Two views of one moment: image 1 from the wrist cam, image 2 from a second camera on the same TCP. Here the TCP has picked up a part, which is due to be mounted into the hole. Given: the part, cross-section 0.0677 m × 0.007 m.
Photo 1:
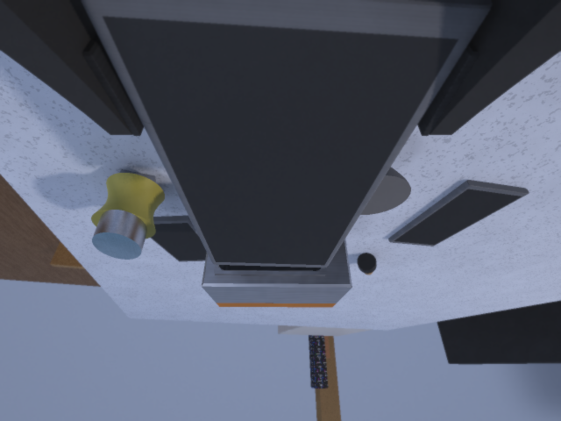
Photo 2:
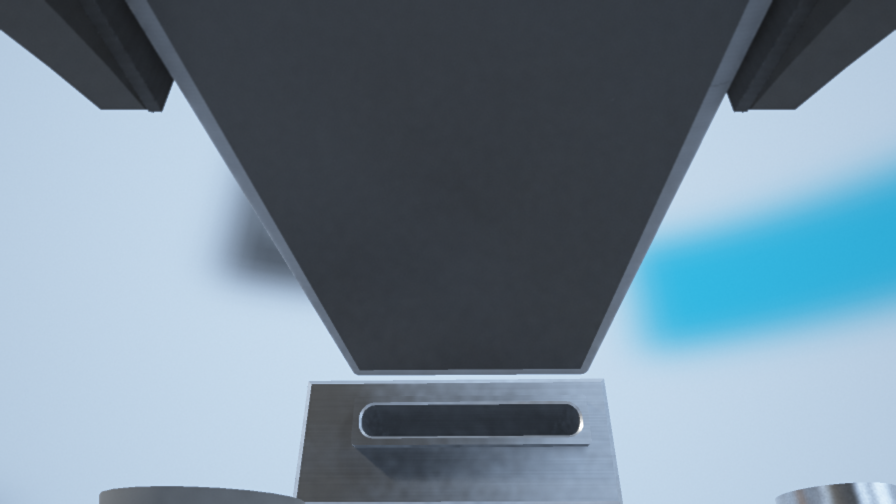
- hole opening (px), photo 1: (270, 262)
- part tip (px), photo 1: (270, 260)
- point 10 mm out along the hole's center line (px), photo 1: (270, 257)
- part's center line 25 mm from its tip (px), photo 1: (271, 243)
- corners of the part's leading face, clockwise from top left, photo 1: (213, 253), (327, 256), (328, 268), (211, 264)
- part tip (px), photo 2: (469, 363)
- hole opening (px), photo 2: (470, 419)
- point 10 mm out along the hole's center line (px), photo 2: (470, 411)
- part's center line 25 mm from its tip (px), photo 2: (467, 328)
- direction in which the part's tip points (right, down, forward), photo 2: [0.05, 0.52, 0.85]
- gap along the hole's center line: 28.9 mm
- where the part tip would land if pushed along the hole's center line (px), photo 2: (468, 393)
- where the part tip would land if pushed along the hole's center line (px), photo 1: (270, 275)
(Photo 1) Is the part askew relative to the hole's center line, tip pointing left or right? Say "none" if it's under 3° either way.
none
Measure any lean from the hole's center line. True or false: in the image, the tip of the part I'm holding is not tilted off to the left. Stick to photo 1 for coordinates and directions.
False
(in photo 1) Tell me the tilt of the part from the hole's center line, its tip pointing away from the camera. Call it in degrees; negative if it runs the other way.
0.1
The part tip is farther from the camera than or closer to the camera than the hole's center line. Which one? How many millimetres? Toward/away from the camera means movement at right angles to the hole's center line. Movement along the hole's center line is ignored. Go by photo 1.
8.5 mm closer
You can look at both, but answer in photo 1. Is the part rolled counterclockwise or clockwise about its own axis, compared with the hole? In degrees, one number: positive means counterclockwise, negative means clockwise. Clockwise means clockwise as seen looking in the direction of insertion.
-0.7
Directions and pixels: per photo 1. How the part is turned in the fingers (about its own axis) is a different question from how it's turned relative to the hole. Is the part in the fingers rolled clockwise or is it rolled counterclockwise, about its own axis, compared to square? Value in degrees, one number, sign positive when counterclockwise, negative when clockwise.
-0.7
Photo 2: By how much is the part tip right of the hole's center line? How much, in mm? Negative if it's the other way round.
-0.8
